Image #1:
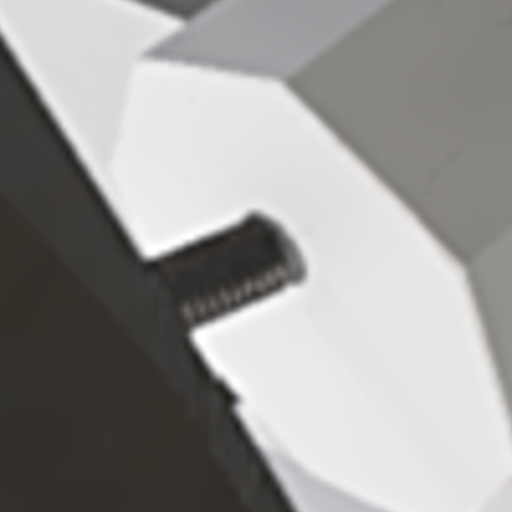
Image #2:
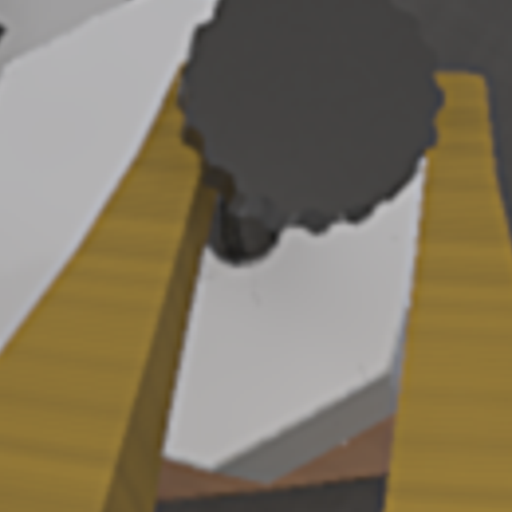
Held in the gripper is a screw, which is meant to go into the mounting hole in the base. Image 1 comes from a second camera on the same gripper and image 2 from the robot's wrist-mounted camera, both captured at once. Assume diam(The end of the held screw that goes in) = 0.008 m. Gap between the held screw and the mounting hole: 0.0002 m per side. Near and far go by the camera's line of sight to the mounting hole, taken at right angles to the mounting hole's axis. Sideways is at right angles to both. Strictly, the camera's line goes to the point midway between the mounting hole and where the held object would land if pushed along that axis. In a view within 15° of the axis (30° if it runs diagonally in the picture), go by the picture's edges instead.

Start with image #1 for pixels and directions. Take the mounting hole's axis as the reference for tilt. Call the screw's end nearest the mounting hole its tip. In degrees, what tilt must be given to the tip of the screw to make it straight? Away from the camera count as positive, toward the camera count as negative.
-5°
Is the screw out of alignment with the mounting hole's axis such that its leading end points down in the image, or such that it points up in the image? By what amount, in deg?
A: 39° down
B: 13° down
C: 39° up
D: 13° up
B
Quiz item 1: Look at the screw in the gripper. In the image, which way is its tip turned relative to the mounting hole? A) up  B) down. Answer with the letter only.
B
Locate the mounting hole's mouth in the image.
(274, 248)
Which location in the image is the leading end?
(266, 254)
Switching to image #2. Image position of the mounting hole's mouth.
(242, 229)
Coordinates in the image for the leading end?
(241, 227)
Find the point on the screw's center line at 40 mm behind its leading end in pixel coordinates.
(300, 114)
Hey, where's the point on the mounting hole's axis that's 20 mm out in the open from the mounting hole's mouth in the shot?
(214, 179)
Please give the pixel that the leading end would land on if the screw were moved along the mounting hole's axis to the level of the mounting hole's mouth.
(242, 229)
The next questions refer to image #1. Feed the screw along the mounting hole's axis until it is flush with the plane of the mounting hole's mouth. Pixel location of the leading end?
(274, 248)
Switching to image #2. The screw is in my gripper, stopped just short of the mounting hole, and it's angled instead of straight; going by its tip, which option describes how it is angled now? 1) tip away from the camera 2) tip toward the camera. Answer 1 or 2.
1
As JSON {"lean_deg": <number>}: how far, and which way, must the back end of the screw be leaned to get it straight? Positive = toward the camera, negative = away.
{"lean_deg": -7}
